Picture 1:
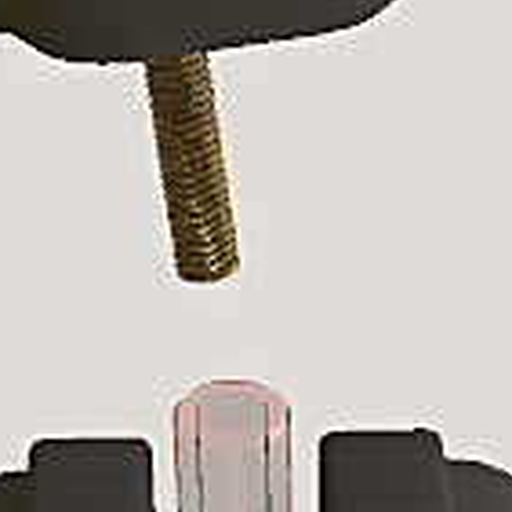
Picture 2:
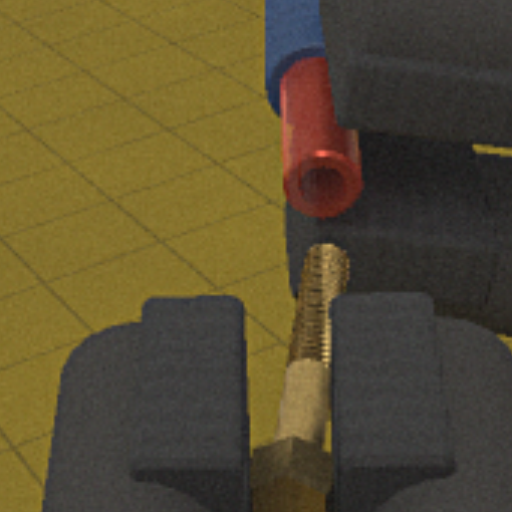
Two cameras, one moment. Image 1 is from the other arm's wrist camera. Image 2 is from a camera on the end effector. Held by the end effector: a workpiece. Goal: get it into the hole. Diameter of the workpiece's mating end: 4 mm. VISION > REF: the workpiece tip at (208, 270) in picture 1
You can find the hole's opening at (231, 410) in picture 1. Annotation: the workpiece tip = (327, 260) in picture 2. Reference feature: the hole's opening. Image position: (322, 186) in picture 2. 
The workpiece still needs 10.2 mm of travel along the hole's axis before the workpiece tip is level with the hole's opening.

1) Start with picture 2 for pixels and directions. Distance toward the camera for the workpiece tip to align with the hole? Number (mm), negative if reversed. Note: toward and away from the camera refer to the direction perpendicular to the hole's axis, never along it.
1
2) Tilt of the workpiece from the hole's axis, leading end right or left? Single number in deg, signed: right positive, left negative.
8
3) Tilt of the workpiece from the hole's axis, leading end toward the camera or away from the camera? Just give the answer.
Toward
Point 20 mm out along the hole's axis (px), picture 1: (220, 122)
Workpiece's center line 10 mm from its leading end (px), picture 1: (184, 114)
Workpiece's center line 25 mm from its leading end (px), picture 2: (294, 473)
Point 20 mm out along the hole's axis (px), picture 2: (331, 319)
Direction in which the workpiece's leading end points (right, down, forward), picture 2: [0.17, -0.50, 0.85]
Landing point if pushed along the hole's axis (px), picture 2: (322, 196)
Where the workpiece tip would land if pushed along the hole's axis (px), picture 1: (214, 412)
